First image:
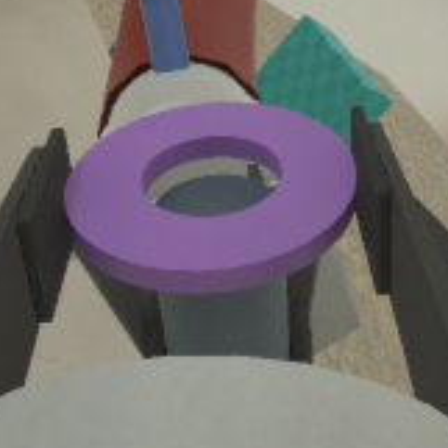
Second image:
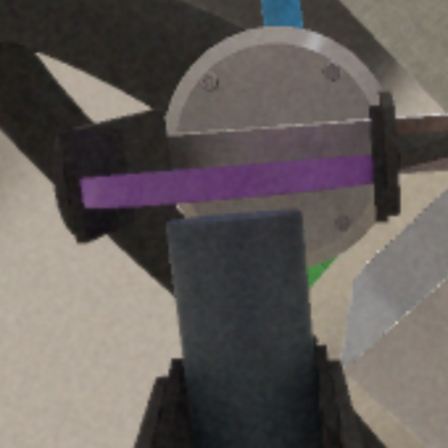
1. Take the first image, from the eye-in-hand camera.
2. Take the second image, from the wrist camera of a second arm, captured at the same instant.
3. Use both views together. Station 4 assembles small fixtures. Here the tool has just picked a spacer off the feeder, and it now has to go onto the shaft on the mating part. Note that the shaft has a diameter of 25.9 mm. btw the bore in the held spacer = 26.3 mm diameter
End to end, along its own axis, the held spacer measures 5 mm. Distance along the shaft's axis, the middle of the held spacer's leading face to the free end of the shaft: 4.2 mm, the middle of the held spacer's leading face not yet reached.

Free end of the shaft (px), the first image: (215, 212)
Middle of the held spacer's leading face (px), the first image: (213, 195)
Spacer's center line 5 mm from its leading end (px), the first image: (211, 173)
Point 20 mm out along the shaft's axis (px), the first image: (207, 123)
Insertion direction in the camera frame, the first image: [0.04, 0.87, 0.49]
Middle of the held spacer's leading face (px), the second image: (232, 194)
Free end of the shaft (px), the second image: (234, 216)
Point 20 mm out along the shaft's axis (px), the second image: (222, 107)
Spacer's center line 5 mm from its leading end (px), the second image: (229, 167)
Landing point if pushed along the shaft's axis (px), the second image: (234, 216)
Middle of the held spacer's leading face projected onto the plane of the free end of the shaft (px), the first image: (215, 213)

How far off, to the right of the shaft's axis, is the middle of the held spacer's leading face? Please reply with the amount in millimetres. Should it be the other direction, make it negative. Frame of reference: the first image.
0.0
